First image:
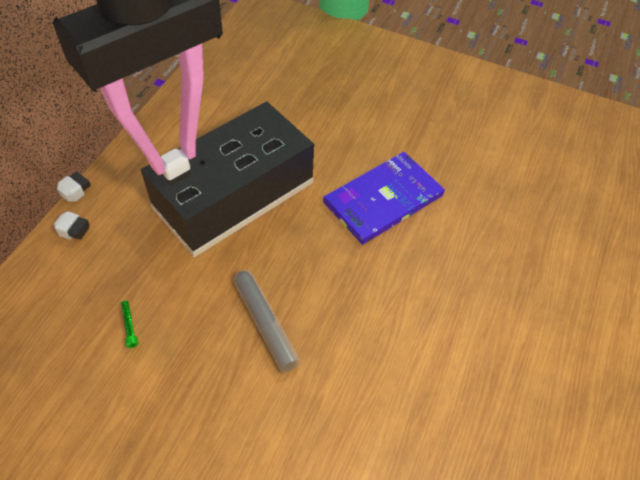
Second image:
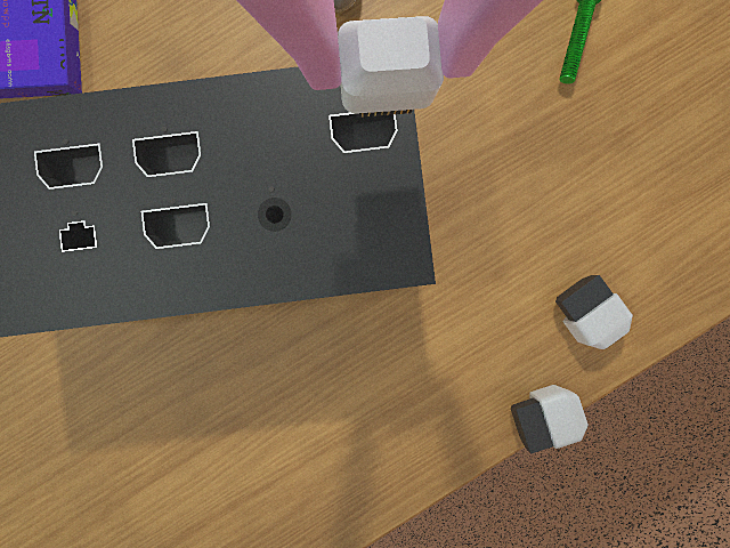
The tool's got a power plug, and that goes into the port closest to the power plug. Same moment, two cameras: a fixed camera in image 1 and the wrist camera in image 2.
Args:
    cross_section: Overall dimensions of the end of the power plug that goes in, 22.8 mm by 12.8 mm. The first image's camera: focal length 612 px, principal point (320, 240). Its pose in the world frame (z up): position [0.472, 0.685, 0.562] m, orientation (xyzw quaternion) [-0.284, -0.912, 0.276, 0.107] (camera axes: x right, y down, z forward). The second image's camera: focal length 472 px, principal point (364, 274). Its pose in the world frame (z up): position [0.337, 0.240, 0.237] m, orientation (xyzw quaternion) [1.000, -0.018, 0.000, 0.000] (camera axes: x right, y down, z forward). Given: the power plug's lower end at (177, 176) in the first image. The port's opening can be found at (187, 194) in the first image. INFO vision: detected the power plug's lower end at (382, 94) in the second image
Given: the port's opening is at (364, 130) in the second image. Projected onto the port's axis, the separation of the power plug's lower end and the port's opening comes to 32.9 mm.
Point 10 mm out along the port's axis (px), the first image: (185, 188)
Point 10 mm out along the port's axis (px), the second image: (363, 122)
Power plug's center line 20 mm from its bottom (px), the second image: (389, 65)
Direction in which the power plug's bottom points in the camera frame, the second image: [-0.05, 0.00, 1.00]
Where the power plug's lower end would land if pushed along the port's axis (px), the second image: (379, 128)
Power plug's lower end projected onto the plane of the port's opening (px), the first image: (182, 197)

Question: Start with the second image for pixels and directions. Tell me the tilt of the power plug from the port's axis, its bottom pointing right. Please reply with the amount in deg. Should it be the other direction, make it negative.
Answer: -2.6

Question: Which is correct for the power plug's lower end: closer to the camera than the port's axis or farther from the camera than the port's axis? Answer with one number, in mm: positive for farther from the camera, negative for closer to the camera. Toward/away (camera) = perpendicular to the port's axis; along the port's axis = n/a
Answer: 1

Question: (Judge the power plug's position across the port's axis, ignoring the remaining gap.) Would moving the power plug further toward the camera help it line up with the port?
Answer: Yes

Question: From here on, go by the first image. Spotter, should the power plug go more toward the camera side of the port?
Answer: No
